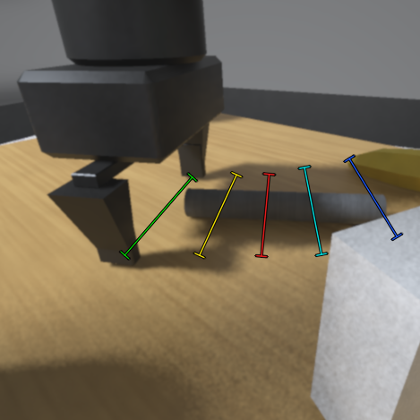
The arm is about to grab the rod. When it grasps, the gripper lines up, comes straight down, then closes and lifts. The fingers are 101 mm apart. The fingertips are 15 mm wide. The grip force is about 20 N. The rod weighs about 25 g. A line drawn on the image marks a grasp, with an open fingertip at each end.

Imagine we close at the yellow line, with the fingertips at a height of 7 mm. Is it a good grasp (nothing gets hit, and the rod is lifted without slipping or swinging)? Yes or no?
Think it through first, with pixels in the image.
Open fingertips: (199, 255) and (236, 174)
Way in: clear.
The fingers overlap it by 11 mm from their tips.
Width at the pads: 17 mm
Once gripped, the pads press on it head-on.
Weight: about 25 g
Center of mass: (282, 206), 37 mm horizontally from the middle of where it's gripped
The pads can hold that.
Answer: Yes
